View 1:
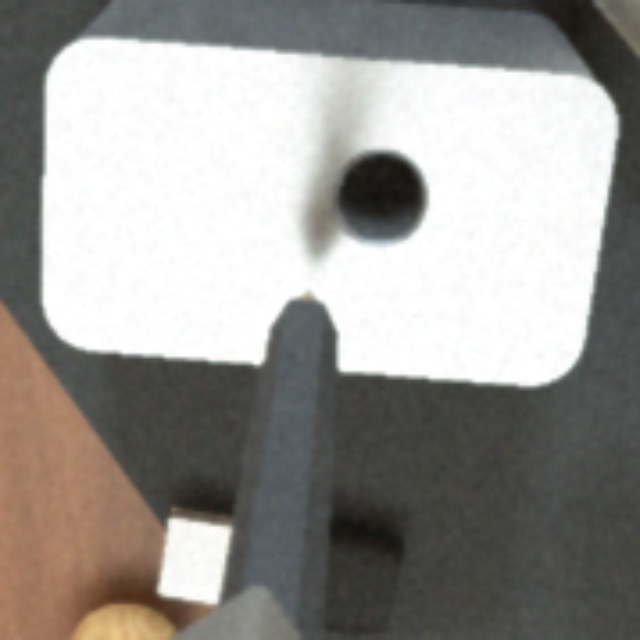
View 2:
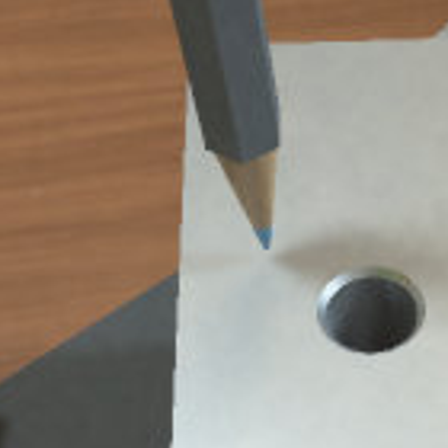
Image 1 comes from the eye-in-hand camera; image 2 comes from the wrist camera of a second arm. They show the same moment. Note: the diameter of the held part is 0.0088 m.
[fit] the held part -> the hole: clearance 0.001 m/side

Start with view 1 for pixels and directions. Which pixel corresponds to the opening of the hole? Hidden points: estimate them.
[381, 199]
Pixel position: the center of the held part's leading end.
[308, 291]
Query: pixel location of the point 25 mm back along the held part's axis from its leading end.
[302, 348]
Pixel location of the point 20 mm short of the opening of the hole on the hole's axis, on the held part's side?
[383, 236]
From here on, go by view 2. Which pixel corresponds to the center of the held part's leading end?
[266, 246]
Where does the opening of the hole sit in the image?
[371, 309]
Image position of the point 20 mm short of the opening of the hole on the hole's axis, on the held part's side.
[359, 186]
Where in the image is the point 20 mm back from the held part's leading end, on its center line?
[239, 114]
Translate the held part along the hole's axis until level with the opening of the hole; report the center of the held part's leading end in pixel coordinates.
[268, 257]
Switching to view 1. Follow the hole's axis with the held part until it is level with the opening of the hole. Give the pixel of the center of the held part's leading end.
[309, 287]
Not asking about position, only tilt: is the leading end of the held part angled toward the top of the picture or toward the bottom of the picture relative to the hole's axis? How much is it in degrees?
0°
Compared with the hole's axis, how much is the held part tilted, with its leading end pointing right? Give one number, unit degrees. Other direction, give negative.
0
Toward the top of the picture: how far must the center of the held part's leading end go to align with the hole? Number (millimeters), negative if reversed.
11.1
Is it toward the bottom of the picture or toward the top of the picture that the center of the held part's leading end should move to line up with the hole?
Up
